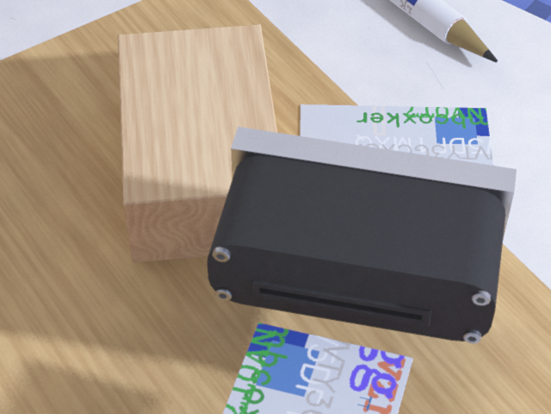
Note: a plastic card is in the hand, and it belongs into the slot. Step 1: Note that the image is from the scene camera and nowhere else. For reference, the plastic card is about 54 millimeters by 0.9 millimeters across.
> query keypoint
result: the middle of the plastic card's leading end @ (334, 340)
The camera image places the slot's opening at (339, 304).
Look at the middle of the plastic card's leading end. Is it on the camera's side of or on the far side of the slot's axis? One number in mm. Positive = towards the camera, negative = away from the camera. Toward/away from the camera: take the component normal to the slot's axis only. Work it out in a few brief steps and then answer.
Tip at (334, 340), slot at (339, 304)
Gap along the axis ≈ 11.5 mm
Pushed straight in, it lands at (340, 312)
Its miss has a component of 7.7 px away from the camera
Scale that way ≈ 1.71 px/mm
Offset = 7.7 / 1.71 = 4.5 mm
Final answer: -4.5

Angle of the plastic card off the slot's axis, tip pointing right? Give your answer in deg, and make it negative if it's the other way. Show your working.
Tip at (334, 340)
20 mm back along its center line: (318, 389)
If it were straight, that would be at (323, 390)
The difference has a component of 5.8 px left
At about 3.06 px/mm, that's 5.8 / 3.06 = 1.9 mm
Its tail end leans asin(1.9 / 20) = 5° that way, so its tip points right
Final answer: 5

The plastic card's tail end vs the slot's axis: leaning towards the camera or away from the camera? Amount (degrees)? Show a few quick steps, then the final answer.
Tip at (334, 340)
20 mm back along its center line: (318, 389)
If it were straight, that would be at (323, 390)
The difference has a component of 0.5 px away from the camera
At about 1.62 px/mm, that's 0.5 / 1.62 = 0.3 mm
Its tail end leans asin(0.3 / 20) = 1° that way, so its tip points towards the camera
Final answer: away, 1 deg

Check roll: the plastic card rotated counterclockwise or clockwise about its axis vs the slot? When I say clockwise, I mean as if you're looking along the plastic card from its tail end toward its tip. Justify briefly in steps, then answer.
Across its tip, its midline runs from (262, 323) to (408, 357)
Matched to the slot, that would run from (262, 321) to (408, 359)
So it's rolled about 3° counterclockwise
Final answer: counterclockwise
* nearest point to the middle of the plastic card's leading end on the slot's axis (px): (334, 332)
